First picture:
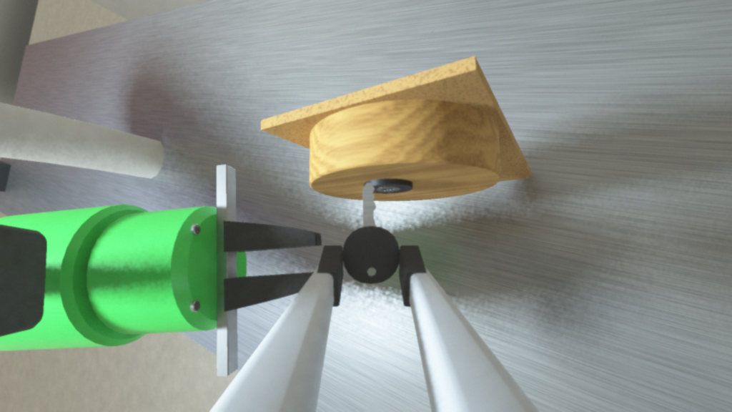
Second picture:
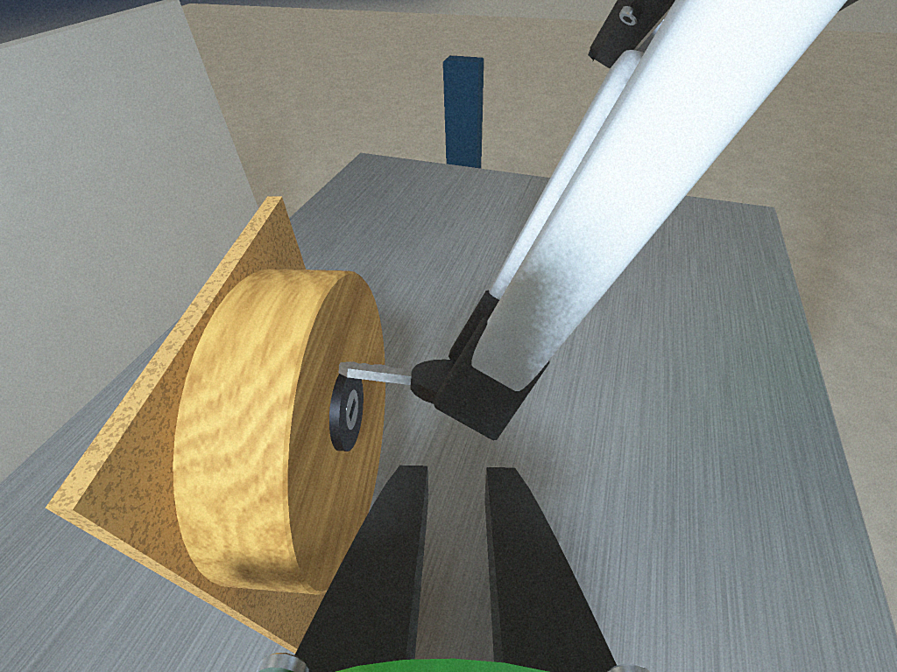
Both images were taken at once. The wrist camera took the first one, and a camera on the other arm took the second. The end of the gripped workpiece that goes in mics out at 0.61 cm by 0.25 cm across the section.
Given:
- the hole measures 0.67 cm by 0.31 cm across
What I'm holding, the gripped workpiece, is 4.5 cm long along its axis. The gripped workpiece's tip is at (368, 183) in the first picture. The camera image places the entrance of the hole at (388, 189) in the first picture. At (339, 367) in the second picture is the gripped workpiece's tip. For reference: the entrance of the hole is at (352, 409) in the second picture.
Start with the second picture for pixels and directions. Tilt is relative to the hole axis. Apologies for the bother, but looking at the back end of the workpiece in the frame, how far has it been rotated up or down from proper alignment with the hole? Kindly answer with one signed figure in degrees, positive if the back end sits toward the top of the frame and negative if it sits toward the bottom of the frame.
-4°
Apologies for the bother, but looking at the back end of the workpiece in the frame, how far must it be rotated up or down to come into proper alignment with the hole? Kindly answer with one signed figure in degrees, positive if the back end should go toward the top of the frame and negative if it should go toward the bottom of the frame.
+4°
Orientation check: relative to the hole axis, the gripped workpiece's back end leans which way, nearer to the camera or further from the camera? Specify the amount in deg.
further, 3°
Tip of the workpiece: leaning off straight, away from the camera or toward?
Toward
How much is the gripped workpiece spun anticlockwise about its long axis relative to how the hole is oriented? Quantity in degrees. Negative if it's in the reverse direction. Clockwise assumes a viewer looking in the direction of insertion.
-31
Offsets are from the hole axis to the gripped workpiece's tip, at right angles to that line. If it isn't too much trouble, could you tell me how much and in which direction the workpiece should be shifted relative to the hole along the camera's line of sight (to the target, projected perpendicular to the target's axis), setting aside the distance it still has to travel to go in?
16 mm away from the camera
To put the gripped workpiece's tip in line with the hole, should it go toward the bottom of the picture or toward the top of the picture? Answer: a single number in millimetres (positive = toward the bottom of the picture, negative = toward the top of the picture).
12
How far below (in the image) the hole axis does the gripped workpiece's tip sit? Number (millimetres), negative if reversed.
-12
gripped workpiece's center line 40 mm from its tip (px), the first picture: (371, 270)
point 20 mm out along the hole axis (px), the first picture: (389, 228)
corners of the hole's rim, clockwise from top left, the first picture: (380, 189), (392, 188), (395, 189), (383, 190)
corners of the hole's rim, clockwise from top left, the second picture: (353, 397), (355, 403), (350, 421), (348, 416)
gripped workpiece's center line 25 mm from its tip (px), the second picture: (430, 378)
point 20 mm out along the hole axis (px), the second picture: (417, 412)
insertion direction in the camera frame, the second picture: [-1.00, -0.04, 0.08]
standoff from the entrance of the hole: 0 mm
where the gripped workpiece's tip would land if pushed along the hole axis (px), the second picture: (338, 367)
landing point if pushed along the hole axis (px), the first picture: (368, 182)
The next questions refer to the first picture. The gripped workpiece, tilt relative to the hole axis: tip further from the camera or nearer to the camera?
nearer
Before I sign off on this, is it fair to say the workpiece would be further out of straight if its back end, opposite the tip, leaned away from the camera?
Yes
